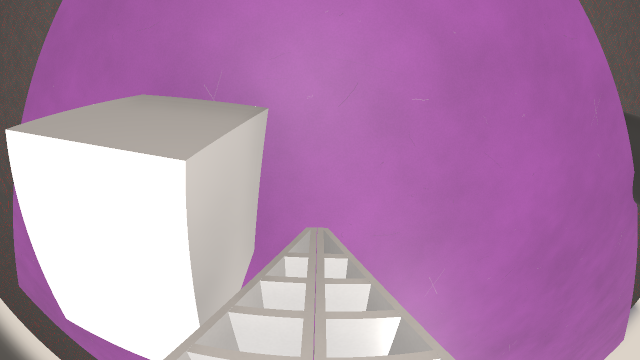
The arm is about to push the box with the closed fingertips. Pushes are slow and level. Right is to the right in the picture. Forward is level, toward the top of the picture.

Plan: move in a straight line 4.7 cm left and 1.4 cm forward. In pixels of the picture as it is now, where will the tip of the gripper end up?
(191, 205)

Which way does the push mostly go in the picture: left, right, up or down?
left

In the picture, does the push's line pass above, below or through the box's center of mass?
Above it

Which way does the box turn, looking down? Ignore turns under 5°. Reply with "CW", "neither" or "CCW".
CCW

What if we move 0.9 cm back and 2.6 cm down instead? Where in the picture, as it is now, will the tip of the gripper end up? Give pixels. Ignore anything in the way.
(317, 226)

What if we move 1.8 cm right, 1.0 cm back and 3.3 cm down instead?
(353, 222)
